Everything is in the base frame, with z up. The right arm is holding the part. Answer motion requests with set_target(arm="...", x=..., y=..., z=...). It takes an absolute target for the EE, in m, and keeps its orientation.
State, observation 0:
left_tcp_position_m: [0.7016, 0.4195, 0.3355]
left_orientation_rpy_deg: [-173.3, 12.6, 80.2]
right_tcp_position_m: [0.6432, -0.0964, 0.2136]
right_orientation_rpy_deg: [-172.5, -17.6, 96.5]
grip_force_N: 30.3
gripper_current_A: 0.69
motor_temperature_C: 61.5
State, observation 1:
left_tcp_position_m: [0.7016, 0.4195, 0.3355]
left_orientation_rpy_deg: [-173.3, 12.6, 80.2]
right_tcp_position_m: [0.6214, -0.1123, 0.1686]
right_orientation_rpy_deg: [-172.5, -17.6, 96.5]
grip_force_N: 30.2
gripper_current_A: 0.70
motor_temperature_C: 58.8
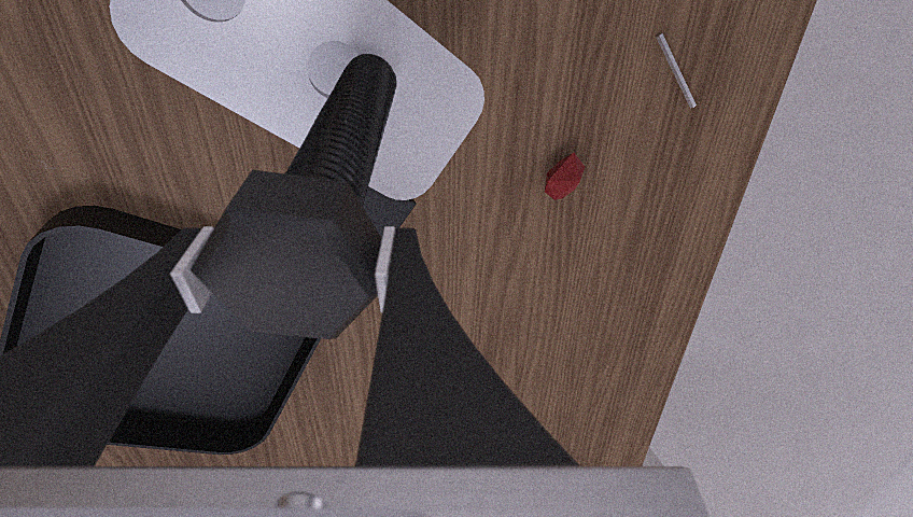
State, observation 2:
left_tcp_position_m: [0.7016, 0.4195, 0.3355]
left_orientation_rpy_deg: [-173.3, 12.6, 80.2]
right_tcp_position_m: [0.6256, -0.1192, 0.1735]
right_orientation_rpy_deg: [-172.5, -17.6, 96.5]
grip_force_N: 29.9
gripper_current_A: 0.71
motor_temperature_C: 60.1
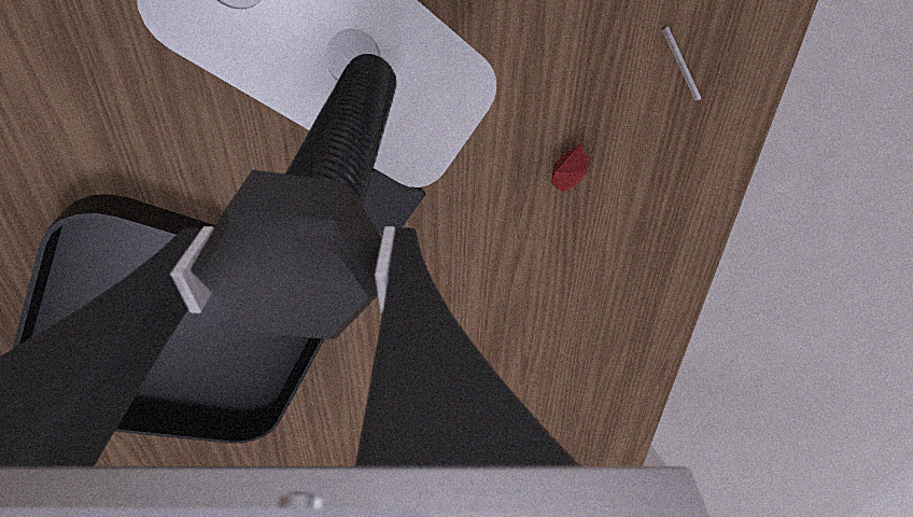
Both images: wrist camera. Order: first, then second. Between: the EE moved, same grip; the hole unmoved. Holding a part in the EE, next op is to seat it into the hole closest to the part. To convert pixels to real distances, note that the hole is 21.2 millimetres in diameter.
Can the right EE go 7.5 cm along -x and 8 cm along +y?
set_target(arm="right", x=0.5506, y=-0.0392, z=0.1735)
